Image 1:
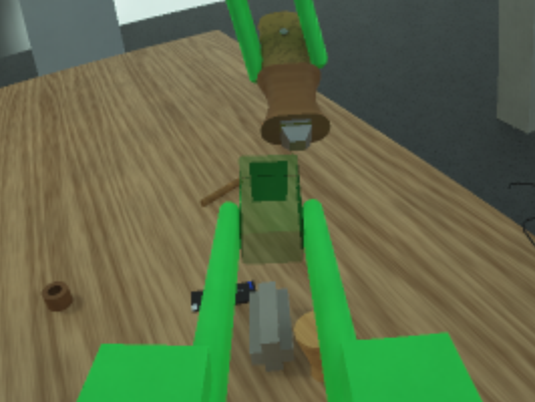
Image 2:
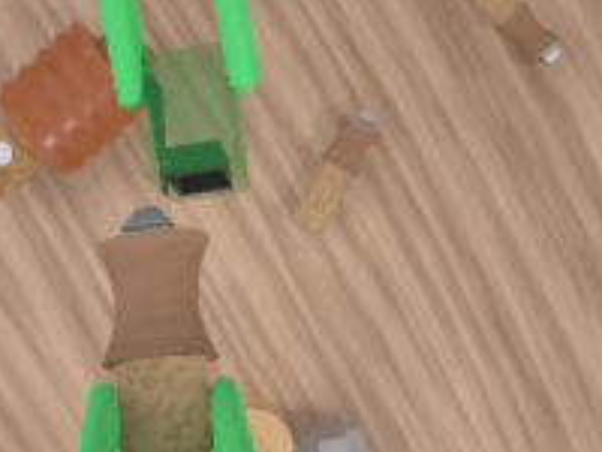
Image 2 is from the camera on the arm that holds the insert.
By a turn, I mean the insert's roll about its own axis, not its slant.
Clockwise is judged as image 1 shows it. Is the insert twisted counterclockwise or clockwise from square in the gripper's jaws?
clockwise

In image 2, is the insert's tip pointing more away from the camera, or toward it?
away

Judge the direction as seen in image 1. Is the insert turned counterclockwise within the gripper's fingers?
no
